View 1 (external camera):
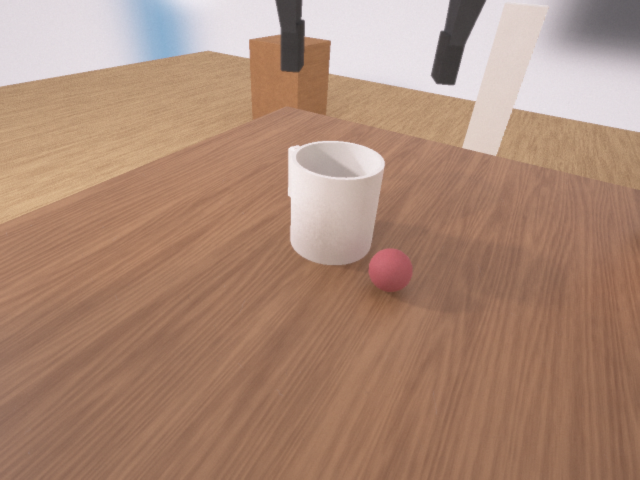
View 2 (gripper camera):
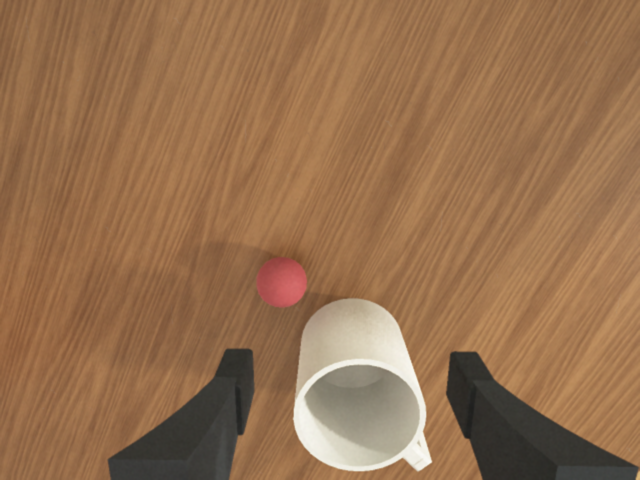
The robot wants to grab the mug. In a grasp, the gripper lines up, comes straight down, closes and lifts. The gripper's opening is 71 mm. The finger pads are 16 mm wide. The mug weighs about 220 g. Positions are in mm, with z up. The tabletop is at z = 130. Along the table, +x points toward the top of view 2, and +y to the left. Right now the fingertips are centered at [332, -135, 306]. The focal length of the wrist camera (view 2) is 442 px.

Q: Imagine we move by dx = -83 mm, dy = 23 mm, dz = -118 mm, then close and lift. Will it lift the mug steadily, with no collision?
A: Yes

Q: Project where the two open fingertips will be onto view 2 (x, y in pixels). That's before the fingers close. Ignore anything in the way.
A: [252, 380] and [357, 381]
